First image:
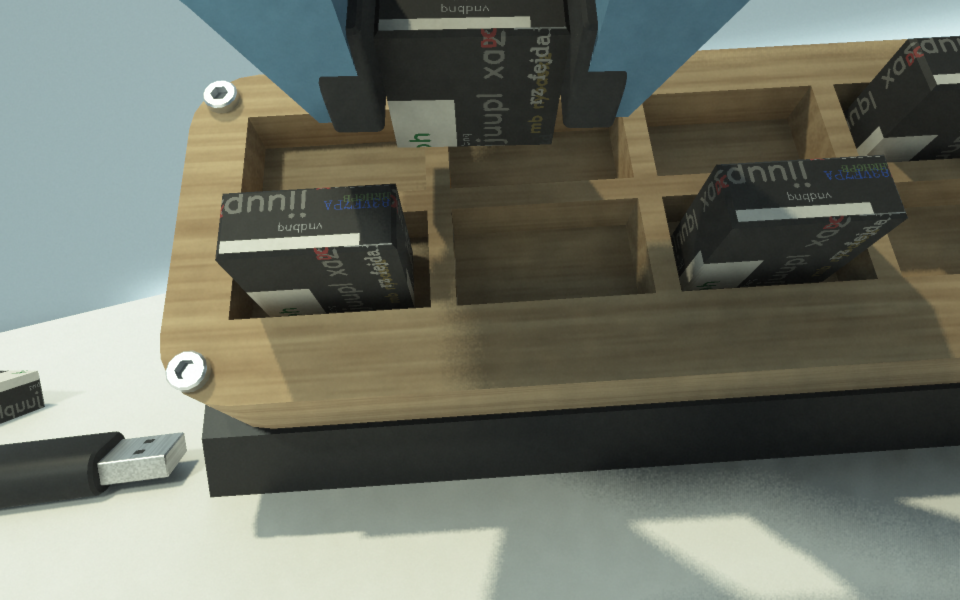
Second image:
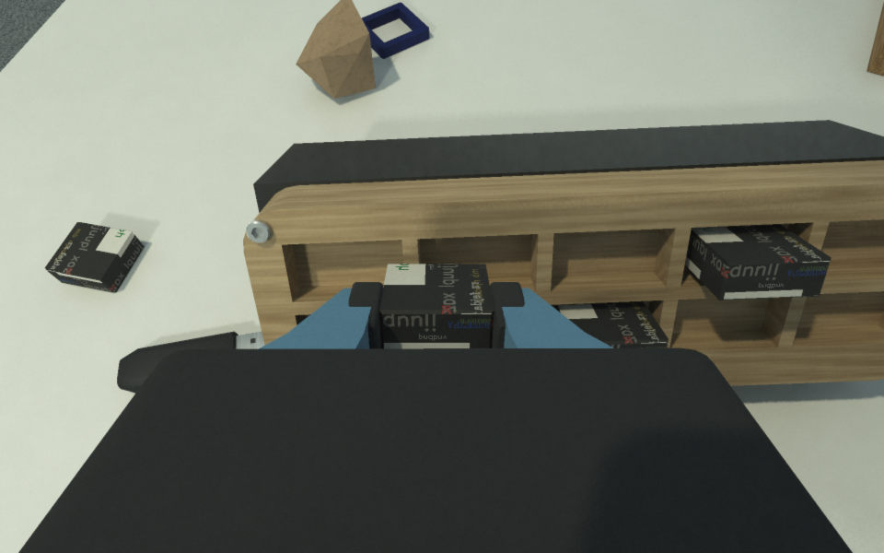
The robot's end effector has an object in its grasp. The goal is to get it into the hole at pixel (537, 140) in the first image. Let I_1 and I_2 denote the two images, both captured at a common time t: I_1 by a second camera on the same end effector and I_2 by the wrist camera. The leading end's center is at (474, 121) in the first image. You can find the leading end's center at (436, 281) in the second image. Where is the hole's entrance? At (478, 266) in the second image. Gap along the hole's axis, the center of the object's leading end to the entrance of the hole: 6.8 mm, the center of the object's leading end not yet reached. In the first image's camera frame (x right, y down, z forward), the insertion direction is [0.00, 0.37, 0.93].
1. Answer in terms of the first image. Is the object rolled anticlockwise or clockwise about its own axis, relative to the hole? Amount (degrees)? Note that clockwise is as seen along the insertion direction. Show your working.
Across its leading end, its midline runs from (403, 123) to (544, 120)
Matched to the hole, that would run from (403, 125) to (544, 117)
So it's rolled about 3° clockwise
Final answer: Clockwise, 3 deg

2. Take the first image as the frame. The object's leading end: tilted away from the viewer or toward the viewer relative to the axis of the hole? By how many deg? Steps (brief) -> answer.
Leading end at (474, 121)
20 mm back along its center line: (471, 25)
If it were straight, that would be at (472, 25)
The difference has a component of 0.6 px toward the viewer
At about 5.63 px/mm, that's 0.6 / 5.63 = 0.1 mm
Its back end leans asin(0.1 / 20) = 0° that way
Final answer: 0 deg

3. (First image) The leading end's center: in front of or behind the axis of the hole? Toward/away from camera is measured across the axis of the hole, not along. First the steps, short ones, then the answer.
The first image: leading end at (474, 121), hole at (537, 140)
The second image: leading end at (436, 281), hole at (478, 266)
Let g be the gap along the axis, d the offset away from the first image's camera, and s the offset to the right in the first image
s ≈ -11.0 mm
In the first image it looks 1.8 mm out along the axis: 0.6 g + 0.79 d + 0.07 s = 1.8
In the second image it looks 2.2 mm out along the axis: 0.44 g - 0.87 d + 0.23 s = 2.2
Solving: g = 6.9 mm, d = -2.0 mm
Final answer: In front

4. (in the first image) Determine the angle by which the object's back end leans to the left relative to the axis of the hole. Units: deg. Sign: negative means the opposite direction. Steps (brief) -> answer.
Leading end at (474, 121)
20 mm back along its center line: (471, 25)
If it were straight, that would be at (472, 25)
The difference has a component of 0.2 px to the left
At about 7.41 px/mm, that's 0.2 / 7.41 = 0.0 mm
Its back end leans asin(0.0 / 20) = 0° that way
Final answer: 0
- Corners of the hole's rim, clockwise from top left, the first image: (445, 106), (618, 96), (634, 177), (450, 188)
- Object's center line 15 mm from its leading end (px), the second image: (436, 311)
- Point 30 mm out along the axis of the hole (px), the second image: (487, 326)
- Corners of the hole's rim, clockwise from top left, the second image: (417, 239), (538, 233), (535, 292), (421, 297)
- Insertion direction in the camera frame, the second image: [-0.01, -0.45, 0.89]
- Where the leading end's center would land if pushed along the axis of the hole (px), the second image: (436, 269)
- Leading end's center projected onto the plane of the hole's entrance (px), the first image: (474, 146)

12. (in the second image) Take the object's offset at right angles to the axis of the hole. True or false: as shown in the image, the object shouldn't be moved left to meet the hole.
True

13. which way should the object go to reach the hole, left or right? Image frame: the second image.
right
